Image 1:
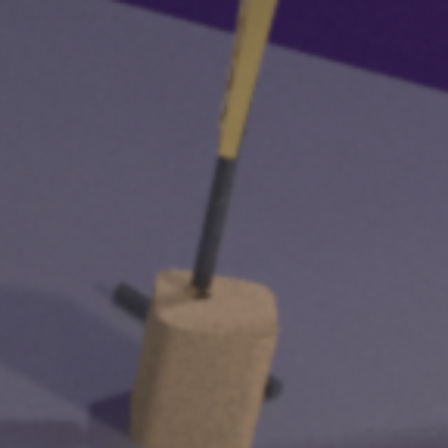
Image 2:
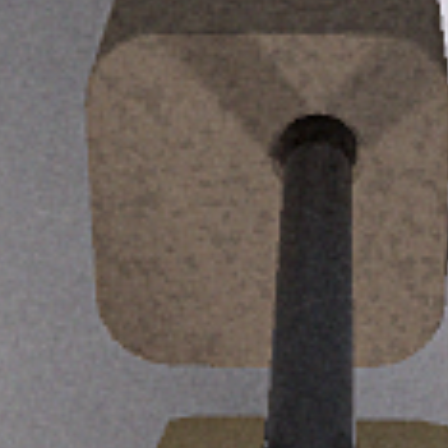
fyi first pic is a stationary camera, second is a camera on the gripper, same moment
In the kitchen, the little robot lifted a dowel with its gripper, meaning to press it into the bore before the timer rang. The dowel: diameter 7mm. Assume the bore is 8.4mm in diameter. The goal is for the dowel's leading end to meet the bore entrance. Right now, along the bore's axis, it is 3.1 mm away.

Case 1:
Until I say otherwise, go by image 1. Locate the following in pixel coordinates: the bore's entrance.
(196, 292)
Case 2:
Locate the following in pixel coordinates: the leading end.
(200, 284)
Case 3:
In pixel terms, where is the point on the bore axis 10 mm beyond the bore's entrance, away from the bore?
(202, 265)
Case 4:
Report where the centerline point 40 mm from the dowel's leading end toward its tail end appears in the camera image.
(224, 174)
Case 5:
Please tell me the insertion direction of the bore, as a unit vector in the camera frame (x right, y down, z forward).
[-0.14, 0.87, 0.46]
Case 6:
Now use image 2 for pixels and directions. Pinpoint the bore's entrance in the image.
(317, 154)
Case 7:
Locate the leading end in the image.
(317, 173)
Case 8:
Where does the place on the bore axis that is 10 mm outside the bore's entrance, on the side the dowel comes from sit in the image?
(316, 198)
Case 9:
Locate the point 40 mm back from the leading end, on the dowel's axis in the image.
(311, 388)
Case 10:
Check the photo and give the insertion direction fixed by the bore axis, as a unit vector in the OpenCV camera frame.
[0.01, -0.44, 0.90]
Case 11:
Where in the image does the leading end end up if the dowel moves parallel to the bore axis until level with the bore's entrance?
(317, 160)
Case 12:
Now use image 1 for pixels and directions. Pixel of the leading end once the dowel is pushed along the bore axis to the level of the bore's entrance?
(198, 293)
